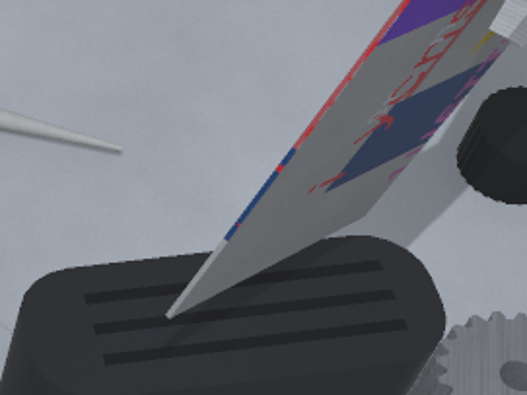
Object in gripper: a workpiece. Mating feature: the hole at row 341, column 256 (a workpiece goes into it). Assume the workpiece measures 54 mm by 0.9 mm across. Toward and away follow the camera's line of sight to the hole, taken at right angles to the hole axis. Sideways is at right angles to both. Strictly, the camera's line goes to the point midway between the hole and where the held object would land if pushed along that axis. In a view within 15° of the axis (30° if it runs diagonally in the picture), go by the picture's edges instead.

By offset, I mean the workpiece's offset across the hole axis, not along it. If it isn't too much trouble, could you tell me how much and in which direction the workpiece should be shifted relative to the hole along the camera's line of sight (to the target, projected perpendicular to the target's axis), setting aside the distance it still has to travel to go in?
2.1 mm away from the camera

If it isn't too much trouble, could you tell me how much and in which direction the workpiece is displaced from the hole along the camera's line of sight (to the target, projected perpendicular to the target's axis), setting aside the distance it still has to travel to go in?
2.1 mm toward the camera

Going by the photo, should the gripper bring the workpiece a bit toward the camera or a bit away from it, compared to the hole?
A bit away from the camera, 2.1 mm.

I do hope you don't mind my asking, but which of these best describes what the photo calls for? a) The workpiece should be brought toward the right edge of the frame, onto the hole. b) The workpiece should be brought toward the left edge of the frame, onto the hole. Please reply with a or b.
a

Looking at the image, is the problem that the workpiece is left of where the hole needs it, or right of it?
It's left of it.

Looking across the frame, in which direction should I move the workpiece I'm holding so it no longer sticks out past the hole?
To the right.

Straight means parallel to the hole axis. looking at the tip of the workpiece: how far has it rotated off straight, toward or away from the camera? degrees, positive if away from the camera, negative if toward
-9°

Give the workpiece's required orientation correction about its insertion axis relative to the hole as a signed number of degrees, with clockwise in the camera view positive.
29°

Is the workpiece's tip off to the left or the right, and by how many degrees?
The left, 13°

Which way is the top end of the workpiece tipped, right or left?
It's tipped right.

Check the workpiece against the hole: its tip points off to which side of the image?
Left
